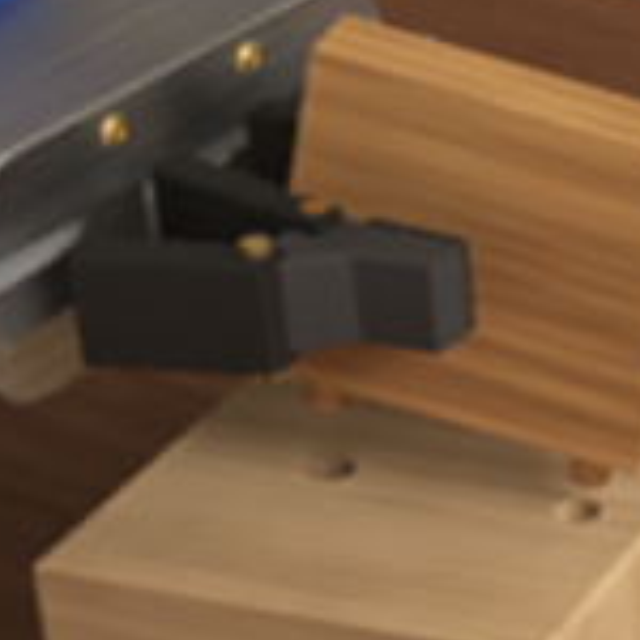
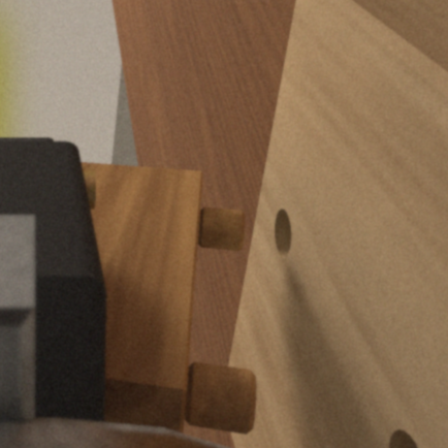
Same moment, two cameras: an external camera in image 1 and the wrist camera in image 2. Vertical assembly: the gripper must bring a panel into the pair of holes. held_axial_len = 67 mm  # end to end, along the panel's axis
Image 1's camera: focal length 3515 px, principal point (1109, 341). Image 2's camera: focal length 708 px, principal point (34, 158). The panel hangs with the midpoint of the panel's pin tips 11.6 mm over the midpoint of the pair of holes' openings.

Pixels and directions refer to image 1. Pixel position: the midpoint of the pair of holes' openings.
(452, 490)
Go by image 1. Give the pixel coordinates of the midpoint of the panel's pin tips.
(455, 440)
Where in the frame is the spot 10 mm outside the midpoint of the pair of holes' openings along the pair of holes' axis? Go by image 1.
(447, 438)
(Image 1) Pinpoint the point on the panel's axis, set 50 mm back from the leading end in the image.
(503, 180)
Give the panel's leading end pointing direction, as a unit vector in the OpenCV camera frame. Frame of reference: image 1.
[-0.24, 0.85, 0.47]
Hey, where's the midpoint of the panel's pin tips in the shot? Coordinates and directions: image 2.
(247, 299)
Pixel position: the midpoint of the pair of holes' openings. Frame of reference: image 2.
(332, 327)
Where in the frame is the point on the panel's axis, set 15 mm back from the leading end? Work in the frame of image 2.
(143, 287)
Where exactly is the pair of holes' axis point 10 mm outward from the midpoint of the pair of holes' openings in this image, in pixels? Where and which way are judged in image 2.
(261, 327)
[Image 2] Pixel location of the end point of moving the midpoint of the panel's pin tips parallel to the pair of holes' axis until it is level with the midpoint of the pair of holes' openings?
(328, 299)
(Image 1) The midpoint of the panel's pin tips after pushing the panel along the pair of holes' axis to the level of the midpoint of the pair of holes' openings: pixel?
(461, 500)
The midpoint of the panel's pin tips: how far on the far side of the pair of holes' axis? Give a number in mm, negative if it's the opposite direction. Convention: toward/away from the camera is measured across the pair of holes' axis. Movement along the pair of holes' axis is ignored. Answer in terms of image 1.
-4
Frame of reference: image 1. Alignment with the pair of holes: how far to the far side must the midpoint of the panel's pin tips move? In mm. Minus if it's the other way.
4
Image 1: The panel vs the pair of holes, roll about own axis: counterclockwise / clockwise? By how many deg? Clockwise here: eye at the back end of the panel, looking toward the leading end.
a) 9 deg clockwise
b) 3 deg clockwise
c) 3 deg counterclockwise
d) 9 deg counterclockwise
d
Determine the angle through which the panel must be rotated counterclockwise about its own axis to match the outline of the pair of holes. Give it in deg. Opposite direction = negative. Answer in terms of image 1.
-9
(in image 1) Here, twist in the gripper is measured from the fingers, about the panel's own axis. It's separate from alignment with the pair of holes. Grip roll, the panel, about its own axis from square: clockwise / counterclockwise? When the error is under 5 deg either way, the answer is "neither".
counterclockwise
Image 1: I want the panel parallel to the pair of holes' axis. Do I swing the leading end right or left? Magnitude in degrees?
right, 13 deg
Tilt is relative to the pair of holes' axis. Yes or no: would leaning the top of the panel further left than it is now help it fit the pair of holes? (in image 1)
yes
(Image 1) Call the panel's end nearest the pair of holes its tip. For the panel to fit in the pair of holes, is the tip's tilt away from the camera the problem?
Yes
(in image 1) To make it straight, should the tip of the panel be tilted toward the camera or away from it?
The tip should be tilted 5° toward the camera.
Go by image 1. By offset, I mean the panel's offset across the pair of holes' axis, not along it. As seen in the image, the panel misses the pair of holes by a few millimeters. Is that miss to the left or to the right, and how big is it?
To the right, 1 mm
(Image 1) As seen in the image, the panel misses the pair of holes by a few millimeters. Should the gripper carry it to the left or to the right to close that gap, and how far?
To the left, 1 mm
